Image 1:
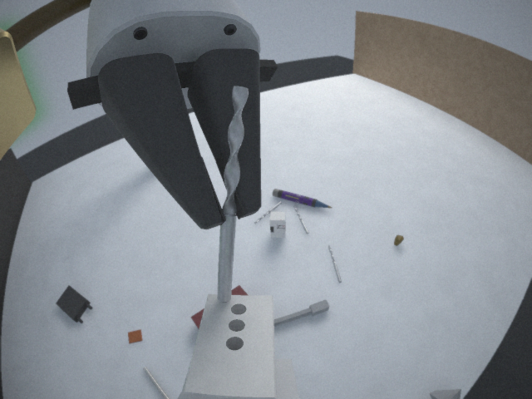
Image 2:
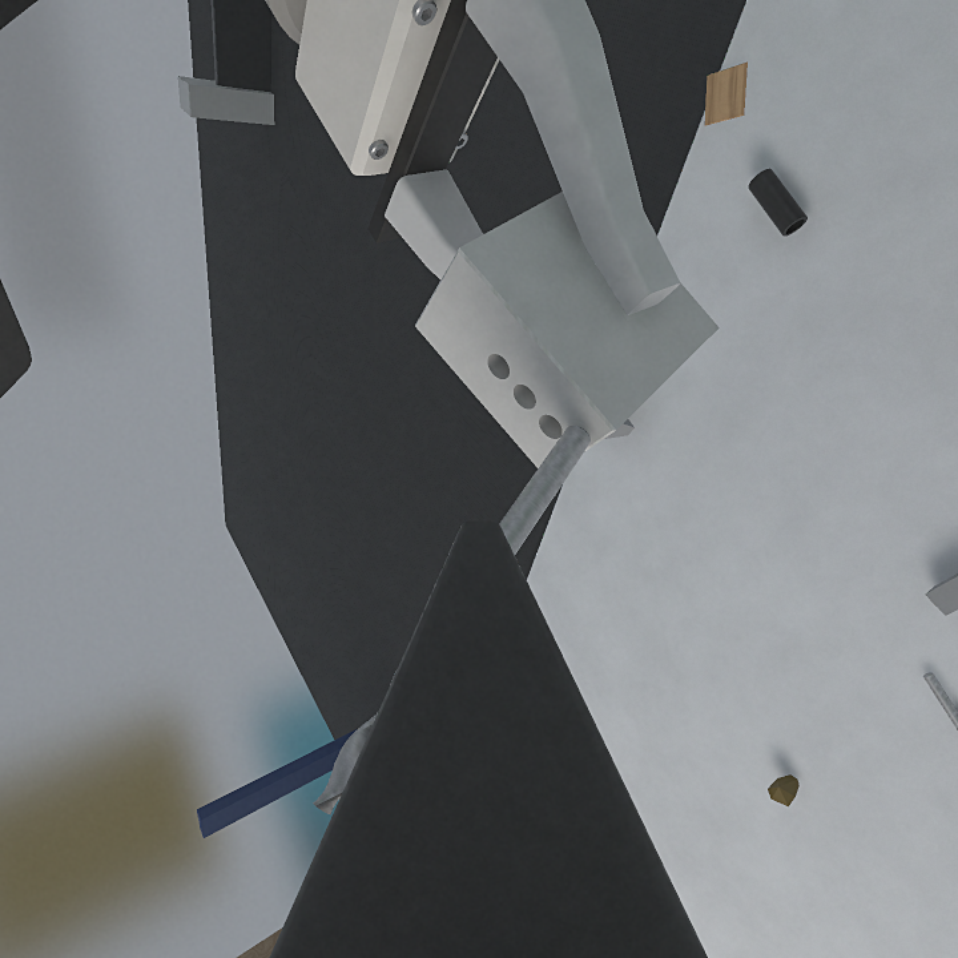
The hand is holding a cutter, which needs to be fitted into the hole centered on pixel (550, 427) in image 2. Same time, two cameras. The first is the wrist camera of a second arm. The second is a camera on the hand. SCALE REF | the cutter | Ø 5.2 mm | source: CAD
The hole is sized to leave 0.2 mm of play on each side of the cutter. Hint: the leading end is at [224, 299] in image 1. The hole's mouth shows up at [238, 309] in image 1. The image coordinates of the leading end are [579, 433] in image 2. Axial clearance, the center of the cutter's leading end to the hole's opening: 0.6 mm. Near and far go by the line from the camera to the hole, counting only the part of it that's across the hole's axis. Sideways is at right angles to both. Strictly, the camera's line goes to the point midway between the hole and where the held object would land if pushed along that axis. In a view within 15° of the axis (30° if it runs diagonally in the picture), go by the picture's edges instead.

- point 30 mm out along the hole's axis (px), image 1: [232, 237]
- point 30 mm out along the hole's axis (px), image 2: [448, 518]
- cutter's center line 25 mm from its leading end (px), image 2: [509, 535]
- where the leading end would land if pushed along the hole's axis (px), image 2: [581, 432]
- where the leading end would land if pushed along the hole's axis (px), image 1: [224, 300]

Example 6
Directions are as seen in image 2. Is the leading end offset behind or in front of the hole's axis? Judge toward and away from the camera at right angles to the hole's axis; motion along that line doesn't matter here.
in front

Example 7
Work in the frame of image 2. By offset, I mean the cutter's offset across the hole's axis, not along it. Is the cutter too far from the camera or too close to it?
Too close to the camera, by 5.5 mm.

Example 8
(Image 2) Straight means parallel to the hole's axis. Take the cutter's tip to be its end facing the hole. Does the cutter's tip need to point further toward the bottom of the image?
Yes

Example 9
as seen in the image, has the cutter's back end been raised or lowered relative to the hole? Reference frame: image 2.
it's been lowered.

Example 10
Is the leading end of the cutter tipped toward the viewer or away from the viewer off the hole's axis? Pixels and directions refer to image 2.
toward

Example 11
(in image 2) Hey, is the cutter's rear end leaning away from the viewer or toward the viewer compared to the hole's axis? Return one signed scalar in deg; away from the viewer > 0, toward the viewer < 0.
7

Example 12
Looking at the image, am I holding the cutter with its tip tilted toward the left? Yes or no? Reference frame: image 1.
Yes
